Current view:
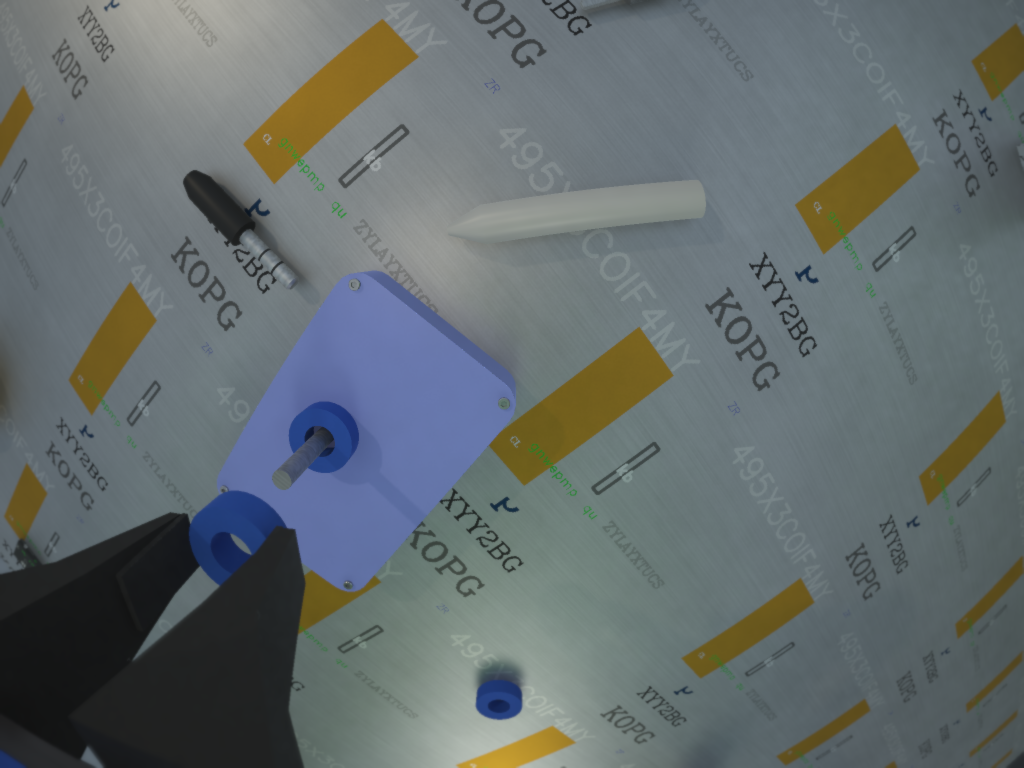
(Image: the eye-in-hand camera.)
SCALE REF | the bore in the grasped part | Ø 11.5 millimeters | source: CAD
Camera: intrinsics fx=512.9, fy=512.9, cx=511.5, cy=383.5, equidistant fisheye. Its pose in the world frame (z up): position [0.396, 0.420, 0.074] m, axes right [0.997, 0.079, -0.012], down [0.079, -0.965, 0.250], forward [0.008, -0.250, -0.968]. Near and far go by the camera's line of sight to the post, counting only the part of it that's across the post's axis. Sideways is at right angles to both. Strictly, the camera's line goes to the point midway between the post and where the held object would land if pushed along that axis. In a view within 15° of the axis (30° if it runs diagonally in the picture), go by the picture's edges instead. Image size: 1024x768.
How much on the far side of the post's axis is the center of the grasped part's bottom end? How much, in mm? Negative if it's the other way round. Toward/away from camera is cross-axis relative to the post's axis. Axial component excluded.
-3
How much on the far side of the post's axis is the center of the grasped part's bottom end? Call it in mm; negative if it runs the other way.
-3
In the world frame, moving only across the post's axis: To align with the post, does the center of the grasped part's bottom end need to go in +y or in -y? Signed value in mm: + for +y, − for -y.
0
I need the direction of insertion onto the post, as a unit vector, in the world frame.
[0.00, 0.00, -1.00]
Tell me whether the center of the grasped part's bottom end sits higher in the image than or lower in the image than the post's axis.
Lower
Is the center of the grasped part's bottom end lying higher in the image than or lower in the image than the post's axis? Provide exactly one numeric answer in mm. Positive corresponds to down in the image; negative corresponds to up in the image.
+3
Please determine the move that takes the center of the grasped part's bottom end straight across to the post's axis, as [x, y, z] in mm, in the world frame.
[-4.8, 0.0, 0.0]
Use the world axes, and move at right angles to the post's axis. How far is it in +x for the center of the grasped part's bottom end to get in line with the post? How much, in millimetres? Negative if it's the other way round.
-5
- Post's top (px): [281, 480]
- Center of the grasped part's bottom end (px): [249, 535]
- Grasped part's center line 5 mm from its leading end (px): [239, 545]
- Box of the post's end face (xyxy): [272, 470, 291, 489]
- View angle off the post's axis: 36°
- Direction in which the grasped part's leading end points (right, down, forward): [0.04, -0.24, 0.97]
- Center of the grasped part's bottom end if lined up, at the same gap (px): [232, 531]
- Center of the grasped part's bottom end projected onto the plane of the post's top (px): [296, 482]
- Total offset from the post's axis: 5 mm
